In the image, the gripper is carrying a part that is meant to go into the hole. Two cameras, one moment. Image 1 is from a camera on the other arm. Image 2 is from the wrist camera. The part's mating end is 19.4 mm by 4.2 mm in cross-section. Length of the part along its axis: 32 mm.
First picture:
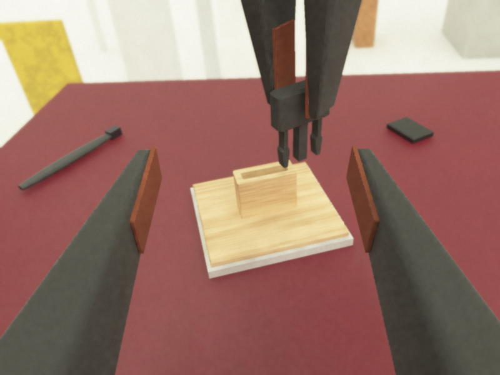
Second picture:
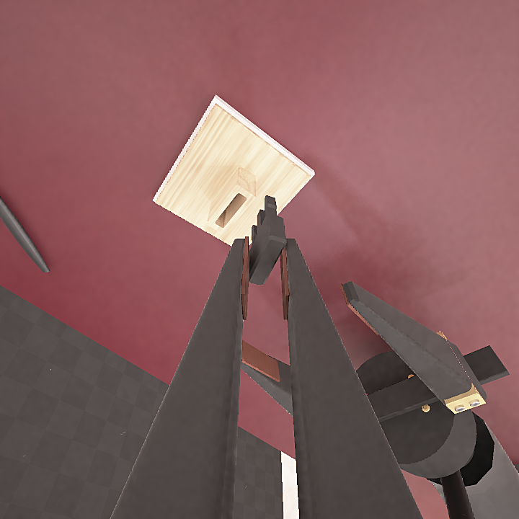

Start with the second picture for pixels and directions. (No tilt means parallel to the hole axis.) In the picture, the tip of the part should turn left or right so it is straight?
right

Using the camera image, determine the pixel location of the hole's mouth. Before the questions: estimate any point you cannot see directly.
(230, 211)

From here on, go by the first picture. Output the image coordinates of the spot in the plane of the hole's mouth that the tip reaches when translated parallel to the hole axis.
(299, 177)

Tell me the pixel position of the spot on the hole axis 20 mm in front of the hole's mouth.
(261, 131)

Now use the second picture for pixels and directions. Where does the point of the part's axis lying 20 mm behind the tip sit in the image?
(264, 242)

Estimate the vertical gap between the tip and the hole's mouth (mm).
10

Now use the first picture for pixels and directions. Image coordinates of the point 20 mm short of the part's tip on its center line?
(300, 114)

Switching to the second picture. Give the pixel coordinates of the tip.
(263, 213)

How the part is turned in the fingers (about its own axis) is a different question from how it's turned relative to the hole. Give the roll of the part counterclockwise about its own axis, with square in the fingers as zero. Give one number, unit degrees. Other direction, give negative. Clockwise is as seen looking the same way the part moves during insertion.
-21.6

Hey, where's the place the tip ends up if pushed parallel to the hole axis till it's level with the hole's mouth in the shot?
(263, 201)

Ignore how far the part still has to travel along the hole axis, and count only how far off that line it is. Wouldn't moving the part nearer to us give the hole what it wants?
No

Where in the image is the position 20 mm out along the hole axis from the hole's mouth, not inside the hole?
(226, 237)

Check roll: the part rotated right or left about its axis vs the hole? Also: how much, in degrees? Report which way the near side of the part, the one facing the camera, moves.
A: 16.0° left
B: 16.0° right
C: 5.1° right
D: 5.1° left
A

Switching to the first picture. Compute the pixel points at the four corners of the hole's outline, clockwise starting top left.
(240, 173), (285, 164), (288, 170), (242, 179)

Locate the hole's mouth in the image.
(264, 171)

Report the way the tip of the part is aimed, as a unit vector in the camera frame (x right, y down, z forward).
[0.06, 0.77, 0.63]

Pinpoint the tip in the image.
(299, 158)

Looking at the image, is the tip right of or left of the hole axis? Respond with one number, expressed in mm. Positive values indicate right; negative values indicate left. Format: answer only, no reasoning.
15

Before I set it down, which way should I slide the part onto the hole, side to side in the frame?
Left

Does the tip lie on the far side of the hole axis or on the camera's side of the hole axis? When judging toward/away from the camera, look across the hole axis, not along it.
Camera's side

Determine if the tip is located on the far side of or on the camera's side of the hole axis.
Camera's side
